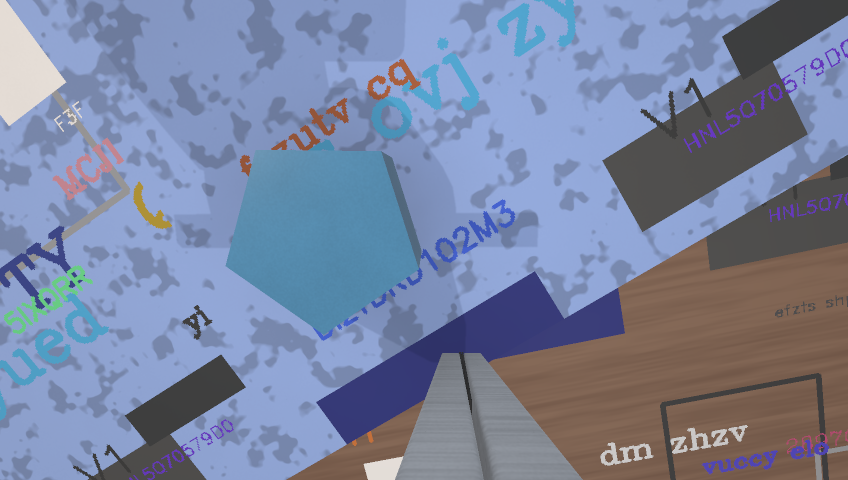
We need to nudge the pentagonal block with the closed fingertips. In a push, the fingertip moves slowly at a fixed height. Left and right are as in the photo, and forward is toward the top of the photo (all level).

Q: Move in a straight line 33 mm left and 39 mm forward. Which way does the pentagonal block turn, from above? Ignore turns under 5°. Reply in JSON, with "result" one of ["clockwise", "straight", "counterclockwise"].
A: {"result": "straight"}

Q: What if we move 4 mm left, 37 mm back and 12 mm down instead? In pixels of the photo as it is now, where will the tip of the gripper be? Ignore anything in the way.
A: (446, 443)
